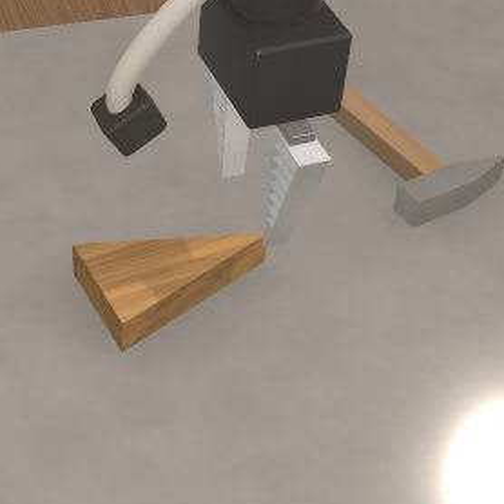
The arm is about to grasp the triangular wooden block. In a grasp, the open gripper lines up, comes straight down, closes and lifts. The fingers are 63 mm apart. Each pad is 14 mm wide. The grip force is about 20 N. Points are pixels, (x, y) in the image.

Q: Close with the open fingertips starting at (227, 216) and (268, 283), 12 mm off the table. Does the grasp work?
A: Yes
